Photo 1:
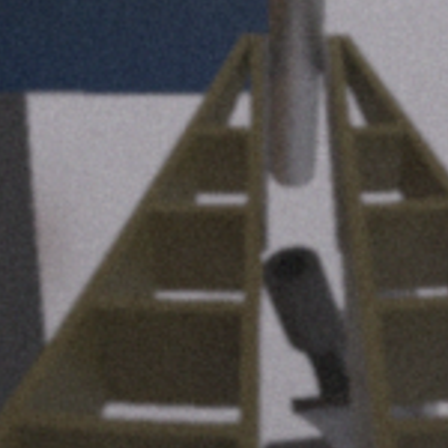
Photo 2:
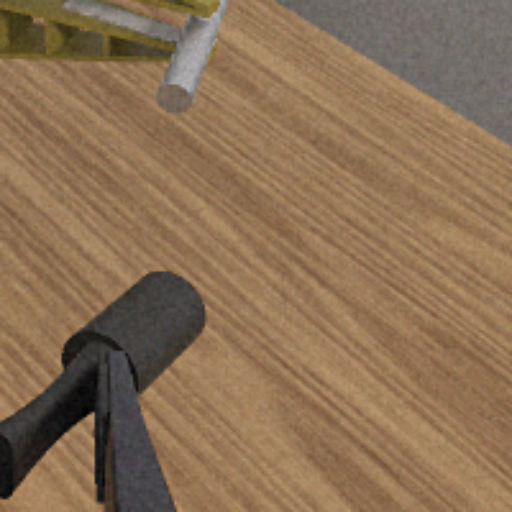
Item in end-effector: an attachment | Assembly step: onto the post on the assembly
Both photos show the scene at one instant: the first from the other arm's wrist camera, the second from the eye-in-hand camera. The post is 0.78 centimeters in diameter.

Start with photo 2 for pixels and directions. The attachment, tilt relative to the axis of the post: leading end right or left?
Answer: Right

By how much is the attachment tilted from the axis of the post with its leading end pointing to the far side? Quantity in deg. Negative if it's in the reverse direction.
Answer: 12

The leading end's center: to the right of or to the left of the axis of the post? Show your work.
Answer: Leading end at [170, 307], post at [174, 99]
Gap along the axis ≈ 60.2 mm
Pushed straight on, it lands at [234, 105]
Its miss has a component of 58.8 px right
Scale that way ≈ 4.74 px/mm
Offset = 58.8 / 4.74 = 12.4 mm
Answer: Right

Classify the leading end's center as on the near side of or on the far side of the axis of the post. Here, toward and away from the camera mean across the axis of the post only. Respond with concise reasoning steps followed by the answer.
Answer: Photo 2: leading end at [170, 307], post at [174, 99]
Photo 1: leading end at [289, 266], post at [292, 169]
Let g be the gap along the axis, d the offset away from photo 2's camera, and s the offset to the right in photo 2
s ≈ 12.4 mm
In photo 2 it looks 33.4 mm out along the axis: 0.61 g + 0.79 d - 0.03 s = 33.4
In photo 1 it looks 0.2 mm across the axis (right is positive): -0.97 d - 0.26 s = 0.2
Solving: g = 59.9 mm, d = -3.5 mm
Answer: Near side
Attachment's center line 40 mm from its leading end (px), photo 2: [42, 423]
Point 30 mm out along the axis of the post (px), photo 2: [139, 187]
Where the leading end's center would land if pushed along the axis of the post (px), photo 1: [295, 108]
